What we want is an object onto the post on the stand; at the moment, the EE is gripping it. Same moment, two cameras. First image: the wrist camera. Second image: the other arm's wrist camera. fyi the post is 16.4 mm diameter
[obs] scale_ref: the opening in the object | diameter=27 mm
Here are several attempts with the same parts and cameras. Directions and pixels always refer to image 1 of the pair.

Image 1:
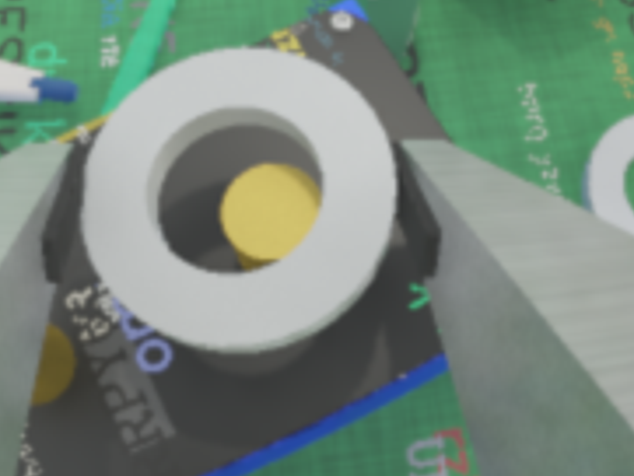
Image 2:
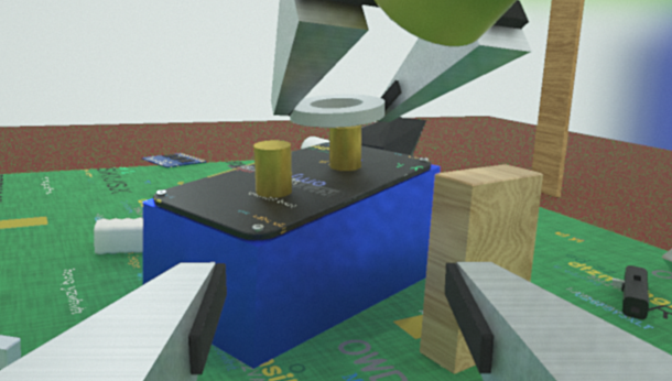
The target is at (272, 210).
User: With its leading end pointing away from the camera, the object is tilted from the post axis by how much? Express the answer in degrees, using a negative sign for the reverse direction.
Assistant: -1

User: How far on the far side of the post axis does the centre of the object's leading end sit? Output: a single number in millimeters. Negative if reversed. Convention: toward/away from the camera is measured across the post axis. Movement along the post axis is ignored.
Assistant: 1.4

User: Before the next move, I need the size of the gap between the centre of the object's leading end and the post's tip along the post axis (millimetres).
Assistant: 4.9 mm

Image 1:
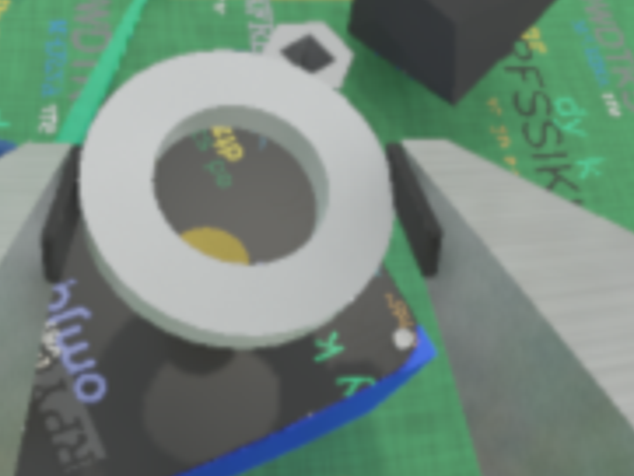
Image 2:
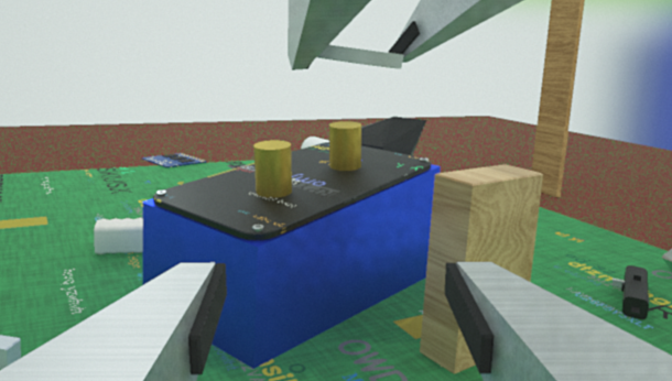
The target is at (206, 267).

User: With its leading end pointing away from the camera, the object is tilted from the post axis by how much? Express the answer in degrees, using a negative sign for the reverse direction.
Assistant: -1

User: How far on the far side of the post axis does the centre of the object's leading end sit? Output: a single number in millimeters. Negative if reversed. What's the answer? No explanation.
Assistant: -0.4

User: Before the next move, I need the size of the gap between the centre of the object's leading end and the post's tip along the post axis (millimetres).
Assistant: 31.6 mm

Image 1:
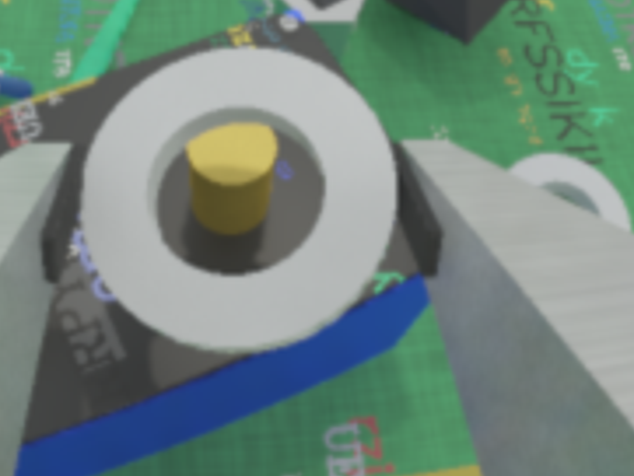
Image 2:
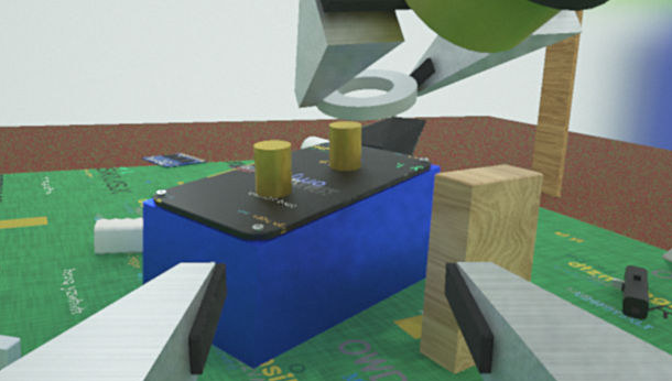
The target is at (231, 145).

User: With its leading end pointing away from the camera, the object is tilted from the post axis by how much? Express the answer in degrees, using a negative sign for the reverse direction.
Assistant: 10

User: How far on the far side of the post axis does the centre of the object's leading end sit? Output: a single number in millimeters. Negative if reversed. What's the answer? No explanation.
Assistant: -20.0

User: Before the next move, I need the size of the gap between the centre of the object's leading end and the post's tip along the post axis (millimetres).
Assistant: 15.9 mm
